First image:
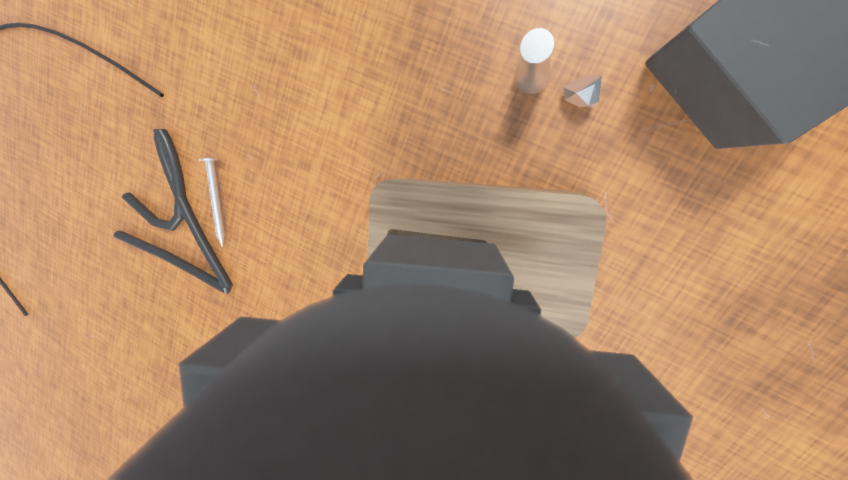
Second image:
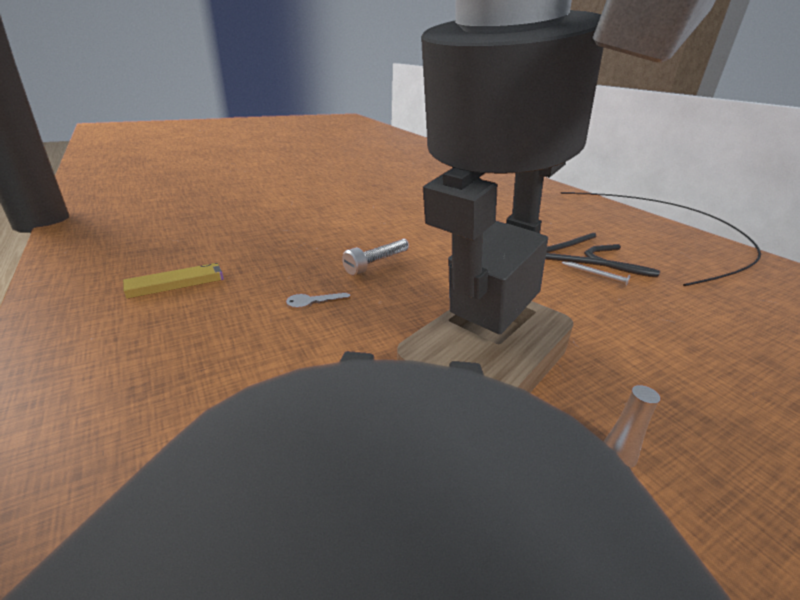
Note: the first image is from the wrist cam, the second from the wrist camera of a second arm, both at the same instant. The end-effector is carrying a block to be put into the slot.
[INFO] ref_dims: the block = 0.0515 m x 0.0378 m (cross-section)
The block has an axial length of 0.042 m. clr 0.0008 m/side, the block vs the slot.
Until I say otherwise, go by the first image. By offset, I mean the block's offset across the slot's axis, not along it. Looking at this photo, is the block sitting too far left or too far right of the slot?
It's sitting too far right.
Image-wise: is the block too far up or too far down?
Too far up
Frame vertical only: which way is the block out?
Toward the top
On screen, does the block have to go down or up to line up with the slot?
Down
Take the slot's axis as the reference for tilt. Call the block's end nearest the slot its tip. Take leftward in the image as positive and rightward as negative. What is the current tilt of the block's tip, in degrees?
12°
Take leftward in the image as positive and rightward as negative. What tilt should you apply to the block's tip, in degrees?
-12°
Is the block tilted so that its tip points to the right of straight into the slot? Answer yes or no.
no
